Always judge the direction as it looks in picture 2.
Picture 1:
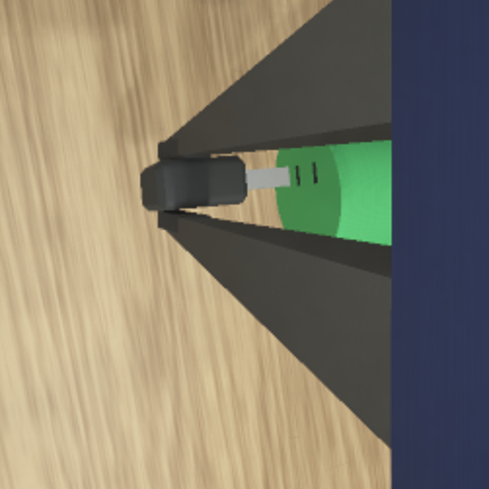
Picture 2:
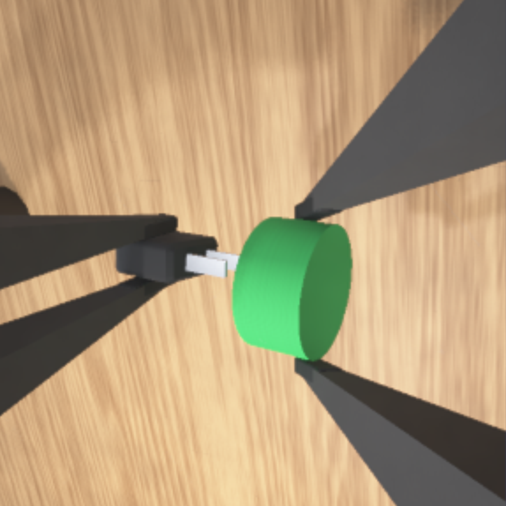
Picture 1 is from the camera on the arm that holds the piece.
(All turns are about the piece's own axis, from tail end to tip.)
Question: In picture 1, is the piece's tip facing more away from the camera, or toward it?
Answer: away

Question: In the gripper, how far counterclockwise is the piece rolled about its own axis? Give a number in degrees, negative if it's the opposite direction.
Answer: -4

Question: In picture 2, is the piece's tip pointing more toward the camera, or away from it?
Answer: toward
